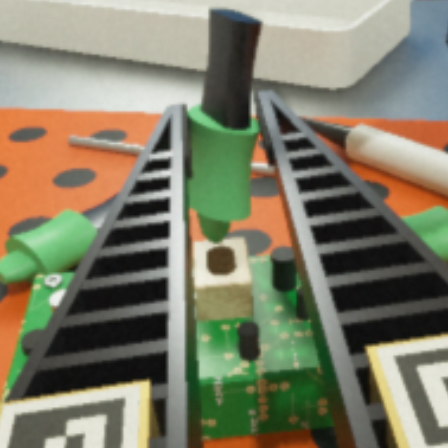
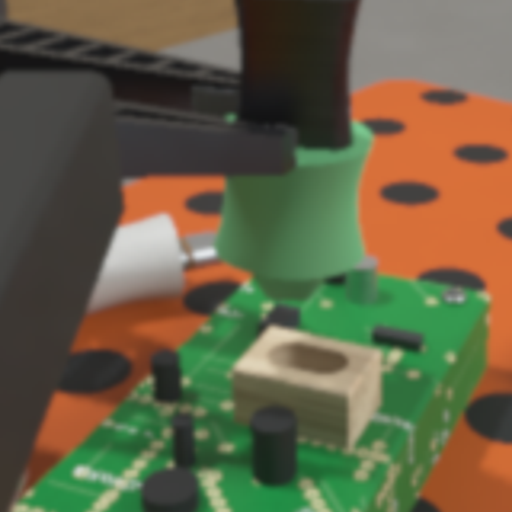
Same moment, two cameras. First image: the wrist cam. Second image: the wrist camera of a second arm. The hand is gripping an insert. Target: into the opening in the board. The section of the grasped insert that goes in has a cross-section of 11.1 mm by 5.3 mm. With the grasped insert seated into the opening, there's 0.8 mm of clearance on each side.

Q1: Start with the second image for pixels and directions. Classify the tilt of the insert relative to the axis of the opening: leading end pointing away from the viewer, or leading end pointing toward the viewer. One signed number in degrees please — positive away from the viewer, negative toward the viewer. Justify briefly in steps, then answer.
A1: If it were straight, the insert would be seen about 61° from end-on
It's seen about 50° from end-on
Its top leans 61 - 50 = 11° toward the viewer, so its leading end points away from the viewer
So: 11
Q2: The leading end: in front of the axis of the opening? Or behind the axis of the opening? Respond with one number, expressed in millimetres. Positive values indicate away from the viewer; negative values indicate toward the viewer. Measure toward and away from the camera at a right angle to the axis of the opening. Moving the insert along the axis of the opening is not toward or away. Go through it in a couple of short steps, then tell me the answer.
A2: The second image: leading end at (288, 293), opening at (307, 357)
The first image: leading end at (211, 236), opening at (221, 260)
Let g be the gap along the axis, d the offset away from the second image's camera, and s the offset to the right in the second image
s ≈ -2.8 mm
In the second image it looks 9.5 mm out along the axis: 0.85 g + 0.53 d + 0.01 s = 9.5
In the first image it looks -1.7 mm across the axis (right is positive): -0.9 d - 0.44 s = -1.7
Solving: g = 9.2 mm, d = 3.3 mm
So: 3.3
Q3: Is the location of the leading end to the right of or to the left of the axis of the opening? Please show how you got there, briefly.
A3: Leading end at (288, 293), opening at (307, 357)
Gap along the axis ≈ 9.2 mm
Pushed straight in, it lands at (288, 346)
Its miss has a component of 18.9 px to the left
Scale that way ≈ 6.67 px/mm
Offset = 18.9 / 6.67 = 2.8 mm
So: left
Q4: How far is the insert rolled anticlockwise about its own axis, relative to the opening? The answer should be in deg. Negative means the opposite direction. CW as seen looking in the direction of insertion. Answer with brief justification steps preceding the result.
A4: Across its leading end, its midline runs from (263, 291) to (312, 294)
Matched to the opening, that would run from (266, 286) to (310, 300)
So it's rolled about 21° anticlockwise
So: 21
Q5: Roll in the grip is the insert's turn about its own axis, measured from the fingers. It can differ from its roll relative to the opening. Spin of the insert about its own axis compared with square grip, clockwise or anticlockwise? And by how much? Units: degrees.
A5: 22° anticlockwise
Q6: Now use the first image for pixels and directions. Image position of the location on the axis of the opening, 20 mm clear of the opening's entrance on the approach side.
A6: (215, 185)
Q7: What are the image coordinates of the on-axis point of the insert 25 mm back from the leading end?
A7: (223, 130)
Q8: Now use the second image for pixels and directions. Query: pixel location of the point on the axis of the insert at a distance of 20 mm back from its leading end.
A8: (291, 182)
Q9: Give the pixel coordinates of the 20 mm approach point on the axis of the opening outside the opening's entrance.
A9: (306, 236)
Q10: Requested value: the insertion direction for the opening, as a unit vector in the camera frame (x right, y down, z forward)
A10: [-0.02, 0.94, 0.35]
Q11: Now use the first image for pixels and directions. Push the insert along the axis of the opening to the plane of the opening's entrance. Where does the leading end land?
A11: (214, 270)
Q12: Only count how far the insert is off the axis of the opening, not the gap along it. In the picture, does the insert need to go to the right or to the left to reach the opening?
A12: It needs to go to the right.
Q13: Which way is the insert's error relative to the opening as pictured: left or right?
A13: Left
